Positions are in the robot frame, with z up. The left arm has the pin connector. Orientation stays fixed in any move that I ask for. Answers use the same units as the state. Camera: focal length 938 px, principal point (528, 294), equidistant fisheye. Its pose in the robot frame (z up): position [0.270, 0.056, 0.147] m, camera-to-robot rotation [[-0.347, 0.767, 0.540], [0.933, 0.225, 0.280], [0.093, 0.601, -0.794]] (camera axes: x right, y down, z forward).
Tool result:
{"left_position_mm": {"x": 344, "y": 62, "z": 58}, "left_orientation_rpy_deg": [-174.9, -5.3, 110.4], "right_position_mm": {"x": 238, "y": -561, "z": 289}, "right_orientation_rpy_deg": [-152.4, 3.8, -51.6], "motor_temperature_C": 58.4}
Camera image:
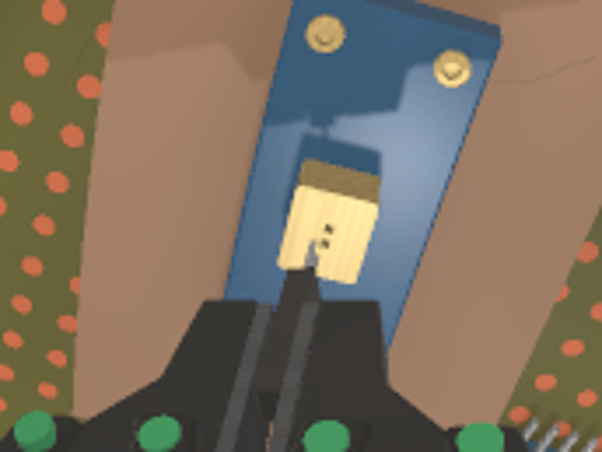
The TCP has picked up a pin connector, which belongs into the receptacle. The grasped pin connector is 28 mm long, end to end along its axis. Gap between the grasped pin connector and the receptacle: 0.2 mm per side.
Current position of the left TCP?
{"x": 344, "y": 62, "z": 58}

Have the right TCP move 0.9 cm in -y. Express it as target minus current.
{"x": 0, "y": -9, "z": 0}
